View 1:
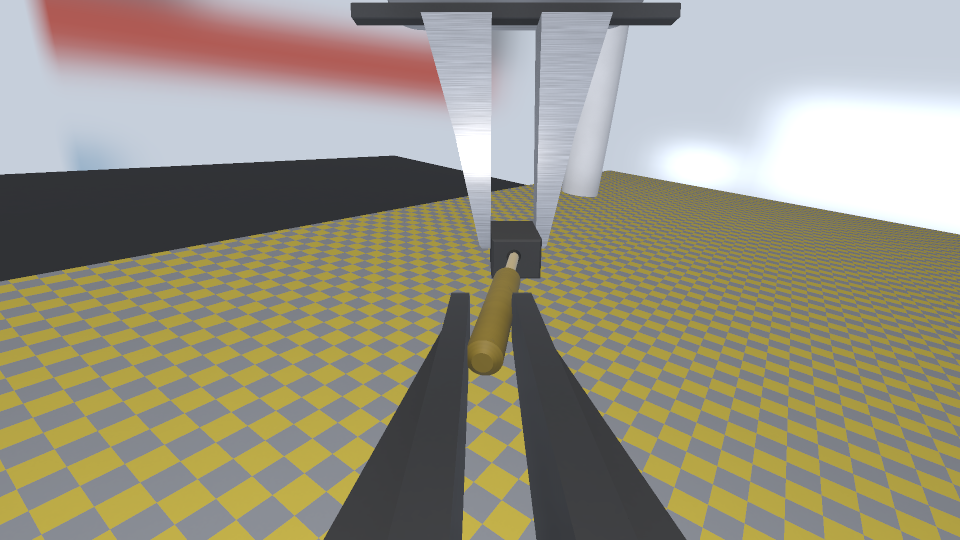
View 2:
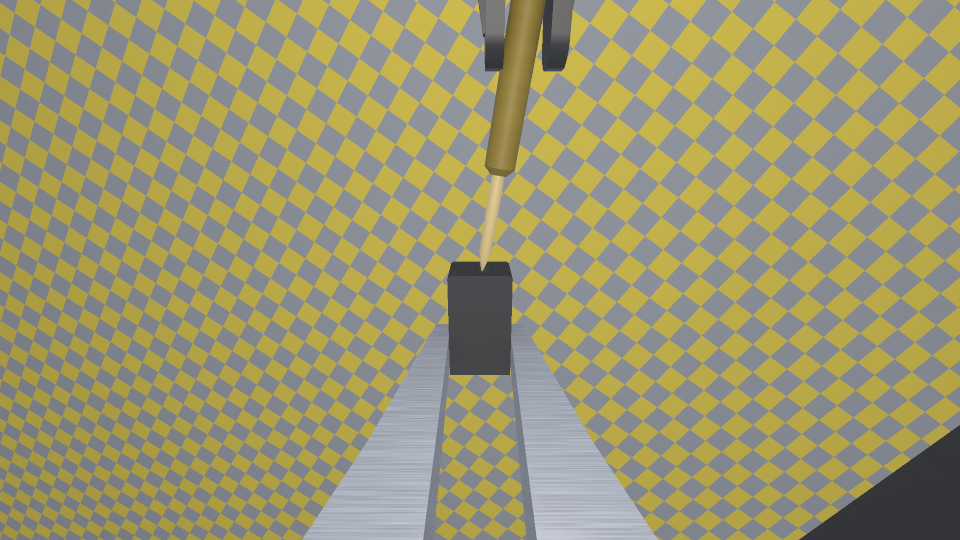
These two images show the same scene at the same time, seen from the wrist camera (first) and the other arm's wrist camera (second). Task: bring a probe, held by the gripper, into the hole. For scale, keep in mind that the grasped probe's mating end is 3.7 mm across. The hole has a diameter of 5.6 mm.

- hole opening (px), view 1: [513, 256]
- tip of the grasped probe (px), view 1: [515, 253]
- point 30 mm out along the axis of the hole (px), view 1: [520, 283]
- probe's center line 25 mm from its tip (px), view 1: [508, 274]
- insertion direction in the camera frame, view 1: [0.00, -0.32, 0.95]
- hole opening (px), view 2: [483, 269]
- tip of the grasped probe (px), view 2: [482, 270]
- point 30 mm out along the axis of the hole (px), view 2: [483, 170]
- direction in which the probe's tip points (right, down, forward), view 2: [-0.16, 0.94, 0.31]
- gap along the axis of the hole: 0 mm
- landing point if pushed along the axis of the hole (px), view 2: [482, 271]
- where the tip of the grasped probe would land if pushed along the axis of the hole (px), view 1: [515, 253]
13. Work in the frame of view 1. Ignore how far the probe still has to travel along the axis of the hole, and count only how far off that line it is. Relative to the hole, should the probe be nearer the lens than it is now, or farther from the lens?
Farther
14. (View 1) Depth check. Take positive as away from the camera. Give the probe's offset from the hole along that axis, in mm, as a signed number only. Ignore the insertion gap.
-1
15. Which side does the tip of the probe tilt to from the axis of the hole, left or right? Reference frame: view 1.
right
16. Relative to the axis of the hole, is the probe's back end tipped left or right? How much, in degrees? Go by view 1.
9° left
